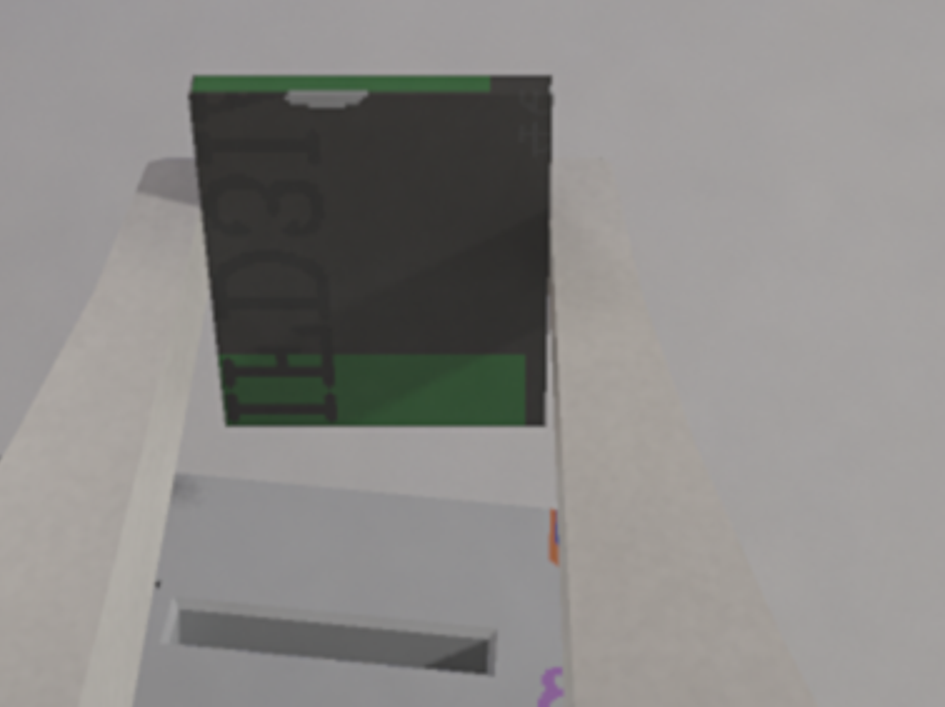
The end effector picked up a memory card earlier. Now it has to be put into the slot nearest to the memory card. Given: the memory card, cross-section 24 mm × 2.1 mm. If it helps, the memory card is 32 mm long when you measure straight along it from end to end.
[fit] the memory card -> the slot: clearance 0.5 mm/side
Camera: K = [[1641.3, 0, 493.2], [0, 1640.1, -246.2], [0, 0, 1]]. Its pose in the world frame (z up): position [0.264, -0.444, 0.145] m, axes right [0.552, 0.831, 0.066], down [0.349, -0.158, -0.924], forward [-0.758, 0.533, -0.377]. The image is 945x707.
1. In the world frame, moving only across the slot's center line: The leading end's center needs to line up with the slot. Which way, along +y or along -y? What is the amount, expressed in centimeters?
-y, 0.4 cm
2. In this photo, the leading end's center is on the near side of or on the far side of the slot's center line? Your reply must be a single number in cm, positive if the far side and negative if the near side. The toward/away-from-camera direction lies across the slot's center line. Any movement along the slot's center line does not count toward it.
0.2
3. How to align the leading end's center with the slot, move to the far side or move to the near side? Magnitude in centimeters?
near side, 0.2 cm
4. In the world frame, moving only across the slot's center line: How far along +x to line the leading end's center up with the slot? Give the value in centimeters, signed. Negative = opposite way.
0.0
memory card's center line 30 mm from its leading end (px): x=372, y=106
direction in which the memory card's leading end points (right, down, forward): [0.00, 0.88, 0.47]
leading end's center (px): x=386, y=416
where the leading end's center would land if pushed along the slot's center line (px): x=375, y=618
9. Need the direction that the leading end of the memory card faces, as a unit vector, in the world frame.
[-0.05, 0.11, -0.99]
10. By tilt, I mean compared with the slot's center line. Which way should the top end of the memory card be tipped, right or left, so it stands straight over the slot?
It should be tipped right.
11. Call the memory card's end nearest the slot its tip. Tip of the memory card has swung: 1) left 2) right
2
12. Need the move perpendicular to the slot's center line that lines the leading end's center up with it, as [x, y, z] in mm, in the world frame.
[-0.4, -3.8, 0.0]
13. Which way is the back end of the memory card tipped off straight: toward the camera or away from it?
The back end is tipped toward the camera.
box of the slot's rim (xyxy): [168, 603, 489, 669]
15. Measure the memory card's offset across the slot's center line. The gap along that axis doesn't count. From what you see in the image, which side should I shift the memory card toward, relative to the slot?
The left
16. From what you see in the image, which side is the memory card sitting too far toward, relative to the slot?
The right
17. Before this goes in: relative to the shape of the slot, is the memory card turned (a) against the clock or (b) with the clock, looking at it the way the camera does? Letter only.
a
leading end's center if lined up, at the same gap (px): x=338, y=432
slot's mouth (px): x=330, y=636
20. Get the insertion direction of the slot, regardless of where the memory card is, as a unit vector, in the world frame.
[0.00, 0.00, -1.00]
